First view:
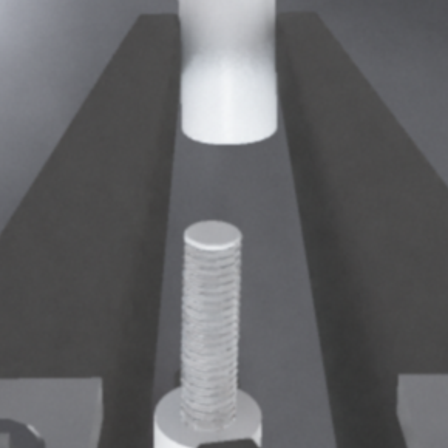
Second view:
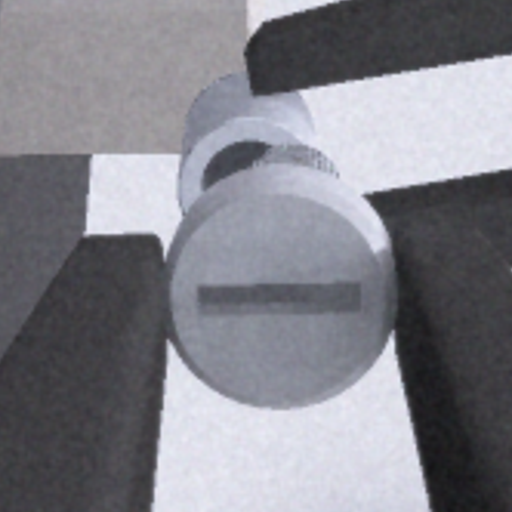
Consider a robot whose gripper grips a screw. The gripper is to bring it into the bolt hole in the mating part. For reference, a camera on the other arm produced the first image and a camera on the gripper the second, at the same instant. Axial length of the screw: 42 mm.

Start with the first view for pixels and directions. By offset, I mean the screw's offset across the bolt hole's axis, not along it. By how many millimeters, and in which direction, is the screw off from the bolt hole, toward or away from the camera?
4.9 mm toward the camera
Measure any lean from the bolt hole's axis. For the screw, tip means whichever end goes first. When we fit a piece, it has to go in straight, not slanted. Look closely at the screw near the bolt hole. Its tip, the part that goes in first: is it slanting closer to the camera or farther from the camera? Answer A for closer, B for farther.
A
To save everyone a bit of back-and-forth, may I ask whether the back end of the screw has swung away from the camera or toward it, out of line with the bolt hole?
Away
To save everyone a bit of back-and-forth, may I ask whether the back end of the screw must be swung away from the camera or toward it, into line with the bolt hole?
Toward
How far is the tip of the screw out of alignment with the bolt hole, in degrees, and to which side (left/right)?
2.7 degrees, right
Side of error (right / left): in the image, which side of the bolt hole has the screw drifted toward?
Left
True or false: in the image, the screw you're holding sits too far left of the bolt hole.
True
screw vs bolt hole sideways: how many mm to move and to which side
3.2 mm, right
